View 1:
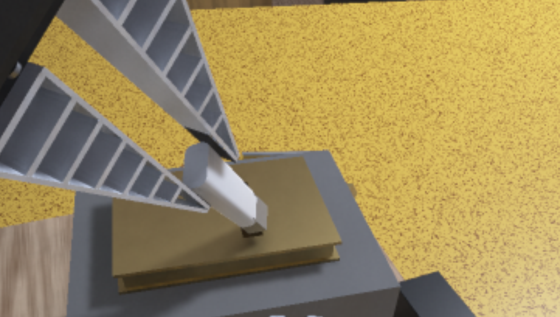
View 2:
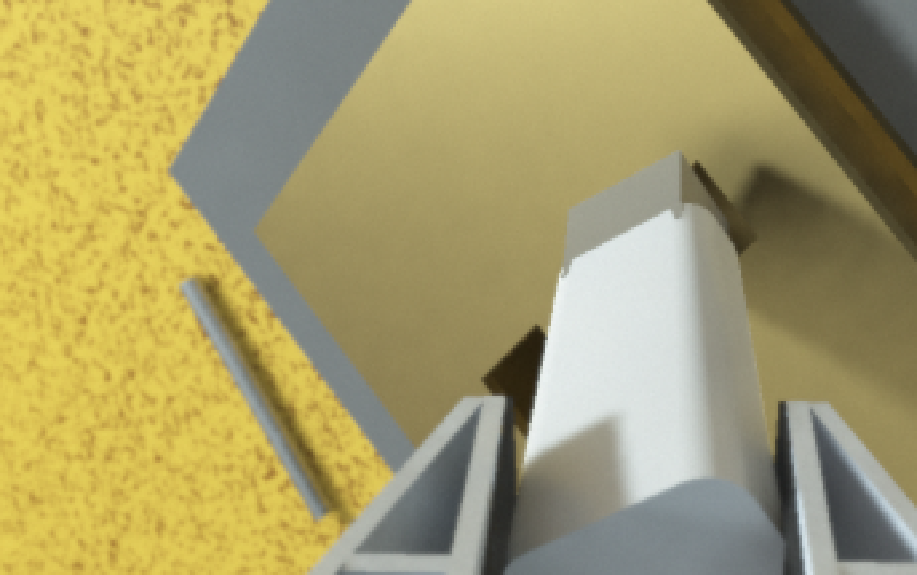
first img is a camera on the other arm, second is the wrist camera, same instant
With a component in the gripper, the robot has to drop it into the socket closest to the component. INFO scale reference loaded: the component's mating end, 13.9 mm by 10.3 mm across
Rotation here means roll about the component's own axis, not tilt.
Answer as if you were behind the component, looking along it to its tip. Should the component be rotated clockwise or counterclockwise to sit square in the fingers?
Clockwise
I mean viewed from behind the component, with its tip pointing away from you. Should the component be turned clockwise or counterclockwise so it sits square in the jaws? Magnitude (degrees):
32 degrees clockwise
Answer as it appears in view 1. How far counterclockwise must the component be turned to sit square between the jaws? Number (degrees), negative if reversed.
-32
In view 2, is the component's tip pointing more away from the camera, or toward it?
Away
